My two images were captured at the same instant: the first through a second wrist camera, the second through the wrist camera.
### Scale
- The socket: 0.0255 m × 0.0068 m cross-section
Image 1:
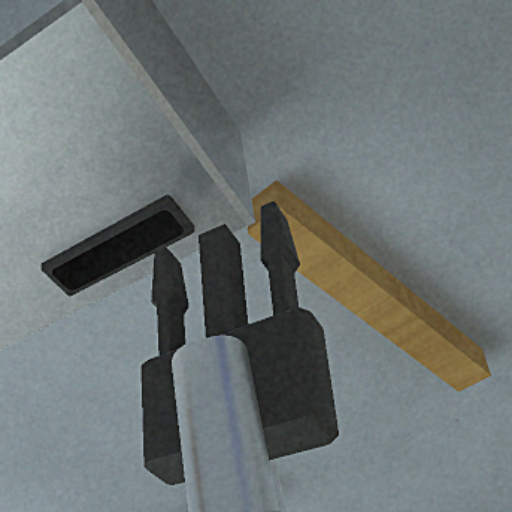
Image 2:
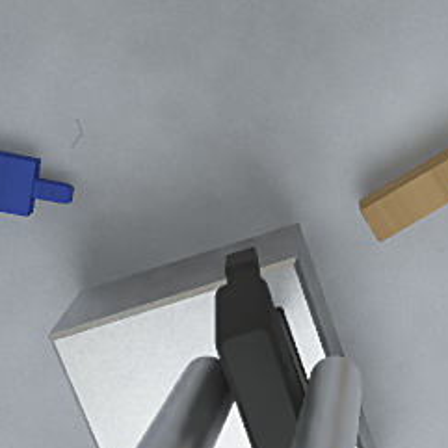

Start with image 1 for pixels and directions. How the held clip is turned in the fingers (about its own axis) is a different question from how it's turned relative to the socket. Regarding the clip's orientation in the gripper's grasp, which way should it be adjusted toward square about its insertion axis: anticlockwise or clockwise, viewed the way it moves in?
Clockwise

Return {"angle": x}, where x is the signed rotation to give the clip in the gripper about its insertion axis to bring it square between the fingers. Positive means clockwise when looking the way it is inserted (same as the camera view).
{"angle": 14}

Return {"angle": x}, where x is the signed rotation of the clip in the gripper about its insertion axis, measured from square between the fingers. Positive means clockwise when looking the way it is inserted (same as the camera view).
{"angle": -14}

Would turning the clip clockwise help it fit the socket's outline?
No.

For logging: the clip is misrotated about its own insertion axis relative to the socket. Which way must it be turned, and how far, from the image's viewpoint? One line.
counterclockwise 2 degrees

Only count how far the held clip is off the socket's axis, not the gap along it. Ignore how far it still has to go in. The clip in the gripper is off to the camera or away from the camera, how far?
To the camera, 7.6 mm.

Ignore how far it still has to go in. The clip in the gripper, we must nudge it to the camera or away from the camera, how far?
Away from the camera, 7.6 mm.

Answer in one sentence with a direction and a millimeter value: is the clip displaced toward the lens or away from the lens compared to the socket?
It is displaced 7.6 mm toward the lens.

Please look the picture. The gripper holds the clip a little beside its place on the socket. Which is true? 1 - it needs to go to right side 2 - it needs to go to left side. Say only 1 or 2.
2

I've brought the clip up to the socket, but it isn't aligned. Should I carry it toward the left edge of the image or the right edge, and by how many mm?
The left edge, 18.0 mm

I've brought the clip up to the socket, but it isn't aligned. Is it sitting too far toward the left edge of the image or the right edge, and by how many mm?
The right edge, 18.0 mm

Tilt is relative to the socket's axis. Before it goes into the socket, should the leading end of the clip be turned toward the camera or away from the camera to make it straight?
away
